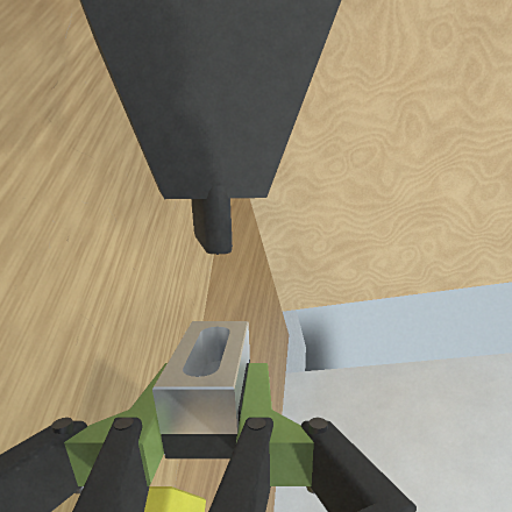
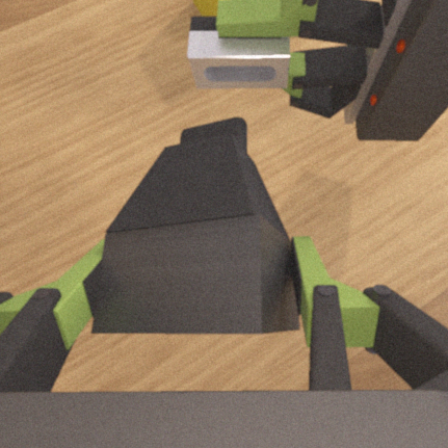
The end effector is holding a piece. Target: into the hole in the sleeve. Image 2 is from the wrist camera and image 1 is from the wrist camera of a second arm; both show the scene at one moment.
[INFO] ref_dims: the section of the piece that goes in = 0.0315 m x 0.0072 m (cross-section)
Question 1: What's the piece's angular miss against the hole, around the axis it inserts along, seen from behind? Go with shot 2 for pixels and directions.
19 degrees counterclockwise
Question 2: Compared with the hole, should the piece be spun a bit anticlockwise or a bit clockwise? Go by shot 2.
clockwise
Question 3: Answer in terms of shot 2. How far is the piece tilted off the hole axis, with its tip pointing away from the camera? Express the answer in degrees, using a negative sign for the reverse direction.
1
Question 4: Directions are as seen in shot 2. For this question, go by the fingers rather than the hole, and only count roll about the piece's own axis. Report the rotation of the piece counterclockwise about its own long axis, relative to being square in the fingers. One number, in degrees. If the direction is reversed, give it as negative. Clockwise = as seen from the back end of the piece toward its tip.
19
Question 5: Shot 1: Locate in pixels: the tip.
(211, 243)
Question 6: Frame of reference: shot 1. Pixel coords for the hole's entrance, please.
(208, 348)
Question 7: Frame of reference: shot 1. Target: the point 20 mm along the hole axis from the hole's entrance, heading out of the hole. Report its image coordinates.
(202, 284)
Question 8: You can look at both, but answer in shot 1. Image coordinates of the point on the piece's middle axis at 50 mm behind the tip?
(196, 25)
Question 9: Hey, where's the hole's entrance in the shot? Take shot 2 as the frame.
(240, 74)
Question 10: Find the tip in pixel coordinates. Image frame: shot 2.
(213, 127)
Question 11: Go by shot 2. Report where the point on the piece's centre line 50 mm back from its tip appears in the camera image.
(208, 238)
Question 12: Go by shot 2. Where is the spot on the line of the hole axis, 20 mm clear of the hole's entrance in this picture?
(239, 110)
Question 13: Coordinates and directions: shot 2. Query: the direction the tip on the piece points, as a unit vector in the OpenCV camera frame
[-0.01, -0.95, 0.31]
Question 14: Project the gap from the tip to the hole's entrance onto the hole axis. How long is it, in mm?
29.5 mm
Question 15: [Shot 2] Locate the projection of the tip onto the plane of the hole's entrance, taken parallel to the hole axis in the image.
(216, 71)
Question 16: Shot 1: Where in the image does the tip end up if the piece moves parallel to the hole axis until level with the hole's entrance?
(219, 333)
